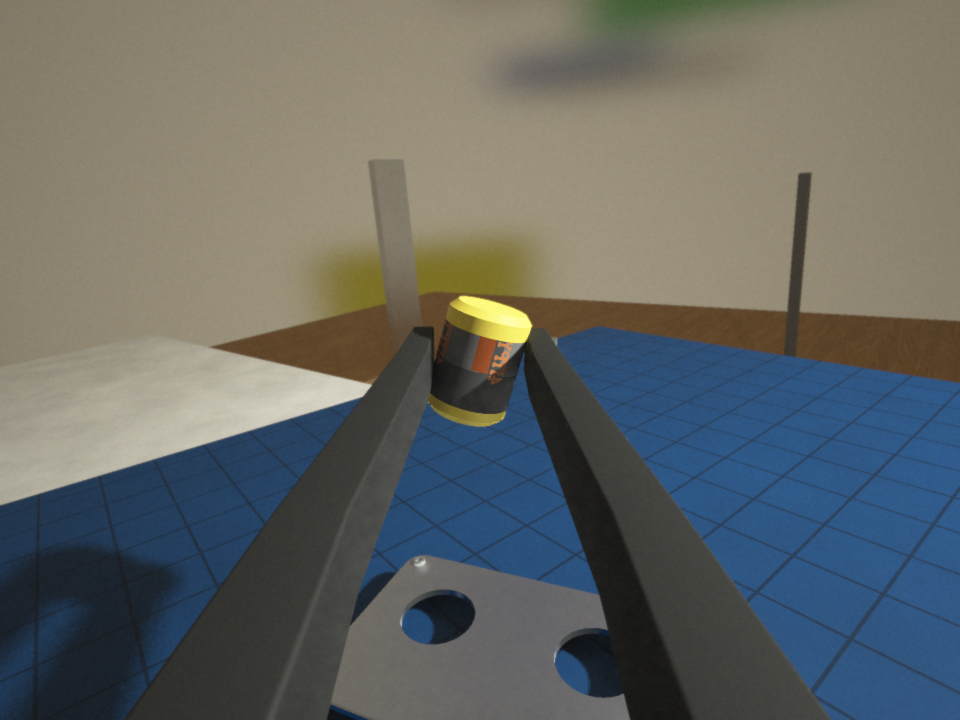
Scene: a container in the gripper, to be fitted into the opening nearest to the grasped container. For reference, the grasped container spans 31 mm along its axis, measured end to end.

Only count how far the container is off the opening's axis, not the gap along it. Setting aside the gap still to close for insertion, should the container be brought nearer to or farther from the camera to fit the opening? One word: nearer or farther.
farther

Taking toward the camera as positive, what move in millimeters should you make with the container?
-12.1 mm

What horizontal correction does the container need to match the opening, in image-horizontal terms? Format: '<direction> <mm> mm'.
left 14.4 mm

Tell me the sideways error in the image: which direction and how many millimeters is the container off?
Right, 14.4 mm

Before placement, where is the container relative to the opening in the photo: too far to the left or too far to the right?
It's too far to the right.

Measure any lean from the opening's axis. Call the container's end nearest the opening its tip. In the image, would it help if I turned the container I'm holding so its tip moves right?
Yes

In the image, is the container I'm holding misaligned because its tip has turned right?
No

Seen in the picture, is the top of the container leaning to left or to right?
right
